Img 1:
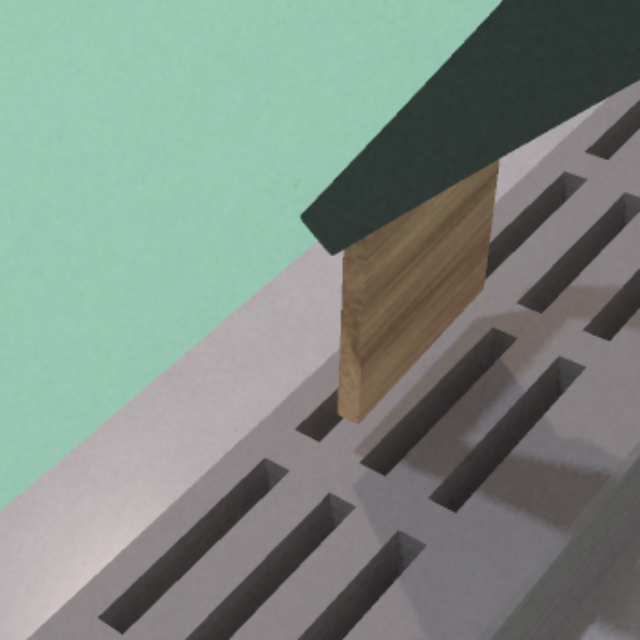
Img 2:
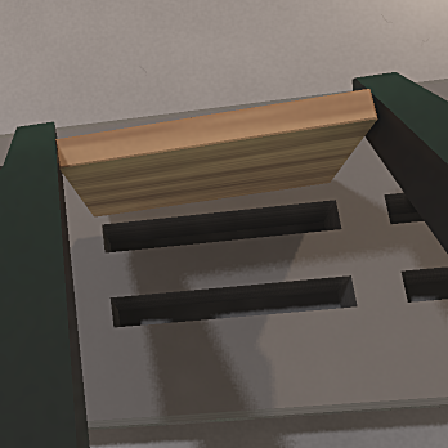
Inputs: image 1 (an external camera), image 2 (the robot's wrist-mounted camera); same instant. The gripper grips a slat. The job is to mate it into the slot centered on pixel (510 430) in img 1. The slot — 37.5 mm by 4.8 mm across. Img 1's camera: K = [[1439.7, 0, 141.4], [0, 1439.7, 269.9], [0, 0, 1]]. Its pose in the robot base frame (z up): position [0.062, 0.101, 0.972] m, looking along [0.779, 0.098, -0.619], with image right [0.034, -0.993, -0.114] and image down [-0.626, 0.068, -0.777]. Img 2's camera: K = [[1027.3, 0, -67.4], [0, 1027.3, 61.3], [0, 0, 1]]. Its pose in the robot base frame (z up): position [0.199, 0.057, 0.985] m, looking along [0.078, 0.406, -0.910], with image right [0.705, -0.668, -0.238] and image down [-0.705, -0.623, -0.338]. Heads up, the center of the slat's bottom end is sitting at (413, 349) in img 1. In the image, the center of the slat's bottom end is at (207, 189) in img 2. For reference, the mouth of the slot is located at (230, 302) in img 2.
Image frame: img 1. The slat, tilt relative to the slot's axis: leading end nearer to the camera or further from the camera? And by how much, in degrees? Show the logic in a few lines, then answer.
If it were straight, the slat would be seen about 48° from end-on
It's seen about 45° from end-on
Its upper end leans 48 - 45 = 3° nearer to the camera, so its leading end points further from the camera
Final answer: 3° further
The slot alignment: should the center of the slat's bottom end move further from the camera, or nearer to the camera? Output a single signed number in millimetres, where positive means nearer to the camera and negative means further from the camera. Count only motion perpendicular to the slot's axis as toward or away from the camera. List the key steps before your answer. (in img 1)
Leading end at (413, 349), slot at (510, 430)
Gap along the axis ≈ 8.8 mm
Pushed straight in, it lands at (413, 391)
Its miss has a component of 34.2 px further from the camera
Scale that way ≈ 4.56 px/mm
Offset = 34.2 / 4.56 = 7.5 mm
Final answer: 7.5
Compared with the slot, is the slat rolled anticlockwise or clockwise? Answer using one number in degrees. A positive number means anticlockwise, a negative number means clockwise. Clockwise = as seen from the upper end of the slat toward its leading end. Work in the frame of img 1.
2
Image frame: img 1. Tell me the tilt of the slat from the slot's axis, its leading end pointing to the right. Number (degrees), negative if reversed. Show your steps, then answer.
Leading end at (413, 349)
20 mm back along its center line: (421, 251)
If it were straight, that would be at (414, 247)
The difference has a component of 8.0 px to the right
At about 7.04 px/mm, that's 8.0 / 7.04 = 1.1 mm
Its upper end leans asin(1.1 / 20) = 3° that way, so its leading end points to the left
Final answer: -3
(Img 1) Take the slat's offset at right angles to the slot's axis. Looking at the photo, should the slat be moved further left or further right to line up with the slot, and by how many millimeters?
Further right, 14.7 mm
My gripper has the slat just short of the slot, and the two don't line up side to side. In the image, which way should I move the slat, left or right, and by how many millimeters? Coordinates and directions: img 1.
Right, 14.7 mm
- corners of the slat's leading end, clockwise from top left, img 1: (464, 280), (483, 289), (358, 425), (337, 415)
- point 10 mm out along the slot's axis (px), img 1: (513, 382)
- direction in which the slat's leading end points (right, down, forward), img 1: [0.07, 0.75, 0.66]
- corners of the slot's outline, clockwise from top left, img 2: (110, 297), (351, 275), (357, 306), (113, 327)
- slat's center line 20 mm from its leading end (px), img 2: (208, 167)
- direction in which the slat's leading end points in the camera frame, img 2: [0.24, 0.27, 0.93]
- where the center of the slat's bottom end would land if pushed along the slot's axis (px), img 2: (206, 201)
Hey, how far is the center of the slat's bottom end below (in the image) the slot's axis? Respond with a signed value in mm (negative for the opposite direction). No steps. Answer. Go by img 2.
-16.4
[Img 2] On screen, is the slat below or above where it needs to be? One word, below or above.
above
